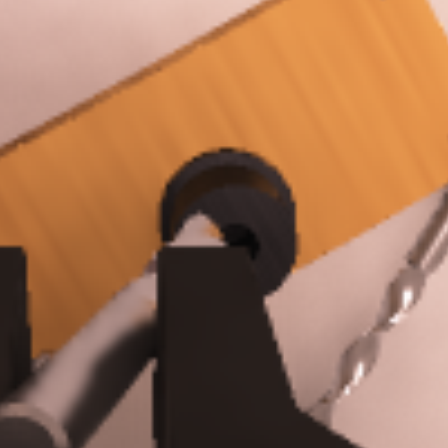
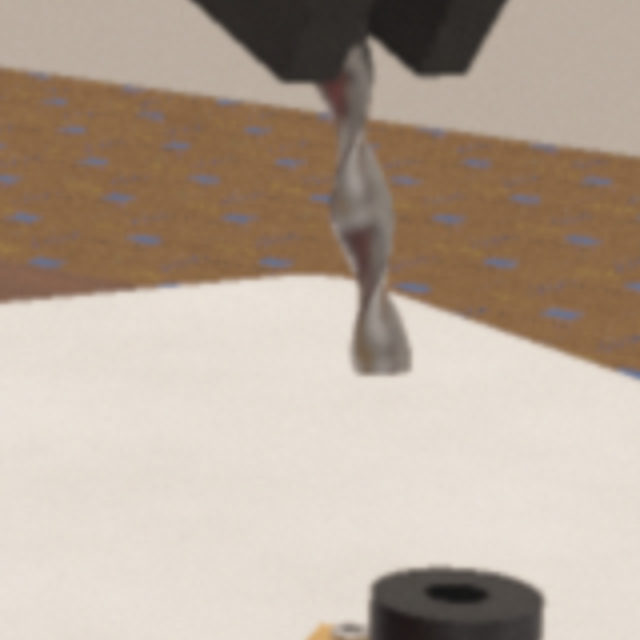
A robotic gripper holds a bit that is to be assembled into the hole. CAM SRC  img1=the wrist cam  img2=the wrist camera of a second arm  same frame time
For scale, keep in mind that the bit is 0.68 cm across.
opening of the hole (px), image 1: [235, 247]
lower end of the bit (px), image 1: [209, 236]
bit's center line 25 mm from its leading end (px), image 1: [164, 290]
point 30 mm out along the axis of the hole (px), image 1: [250, 308]
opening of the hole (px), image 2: [457, 593]
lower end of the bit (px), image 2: [382, 370]
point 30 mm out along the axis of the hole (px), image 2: [471, 326]
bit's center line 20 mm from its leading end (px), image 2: [359, 199]
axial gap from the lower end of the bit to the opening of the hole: 24.2 mm
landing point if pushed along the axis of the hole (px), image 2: [372, 584]
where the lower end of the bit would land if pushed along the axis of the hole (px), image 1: [202, 196]

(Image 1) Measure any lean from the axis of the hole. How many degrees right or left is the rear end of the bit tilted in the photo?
13° left.

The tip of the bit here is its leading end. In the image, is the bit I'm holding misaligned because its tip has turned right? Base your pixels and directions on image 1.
Yes

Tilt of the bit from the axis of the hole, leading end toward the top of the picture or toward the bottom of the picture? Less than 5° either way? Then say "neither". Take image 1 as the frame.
neither

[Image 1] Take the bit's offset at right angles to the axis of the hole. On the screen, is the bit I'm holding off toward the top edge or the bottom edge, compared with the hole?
top

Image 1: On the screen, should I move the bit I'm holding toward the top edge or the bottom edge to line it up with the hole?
bottom
